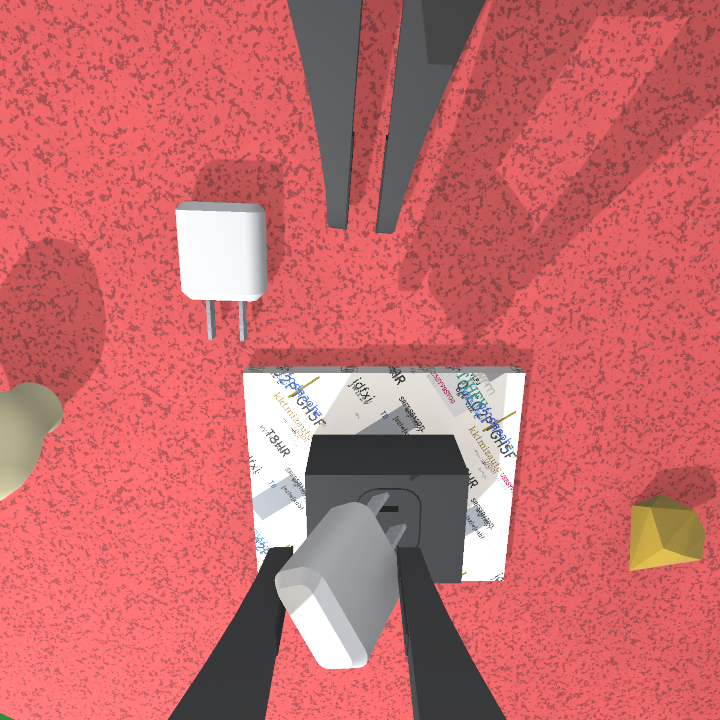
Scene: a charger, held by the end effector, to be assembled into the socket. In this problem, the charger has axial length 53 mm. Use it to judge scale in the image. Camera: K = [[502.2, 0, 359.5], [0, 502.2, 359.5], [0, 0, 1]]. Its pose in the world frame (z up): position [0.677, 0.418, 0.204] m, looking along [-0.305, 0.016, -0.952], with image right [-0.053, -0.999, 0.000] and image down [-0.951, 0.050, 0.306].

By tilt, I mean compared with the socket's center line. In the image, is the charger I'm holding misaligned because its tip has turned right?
Yes
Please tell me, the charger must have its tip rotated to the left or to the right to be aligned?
To the left.
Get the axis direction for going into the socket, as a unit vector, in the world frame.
[0.00, 0.00, -1.00]
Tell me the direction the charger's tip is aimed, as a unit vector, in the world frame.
[0.02, -0.42, -0.90]
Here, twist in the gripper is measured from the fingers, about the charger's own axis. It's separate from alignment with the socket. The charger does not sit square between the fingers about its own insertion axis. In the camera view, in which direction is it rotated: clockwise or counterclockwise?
Counterclockwise
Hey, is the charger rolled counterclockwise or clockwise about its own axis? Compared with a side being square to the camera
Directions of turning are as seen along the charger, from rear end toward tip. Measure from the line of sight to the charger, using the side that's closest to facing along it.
Clockwise
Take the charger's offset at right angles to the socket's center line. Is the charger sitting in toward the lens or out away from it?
in
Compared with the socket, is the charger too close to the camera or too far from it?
Too close
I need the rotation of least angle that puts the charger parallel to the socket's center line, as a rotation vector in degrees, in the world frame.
[25, 1, 0]
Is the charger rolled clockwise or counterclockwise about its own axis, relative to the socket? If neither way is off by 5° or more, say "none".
Counterclockwise
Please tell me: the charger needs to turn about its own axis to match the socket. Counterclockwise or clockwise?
Clockwise
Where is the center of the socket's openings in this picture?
(388, 523)
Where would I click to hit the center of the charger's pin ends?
(390, 510)
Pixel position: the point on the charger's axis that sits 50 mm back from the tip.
(319, 619)
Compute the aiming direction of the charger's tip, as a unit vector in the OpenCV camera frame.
[0.42, -0.32, 0.85]
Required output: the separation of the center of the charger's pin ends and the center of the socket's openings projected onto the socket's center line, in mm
12.6 mm
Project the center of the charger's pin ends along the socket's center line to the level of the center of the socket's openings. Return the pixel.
(388, 490)
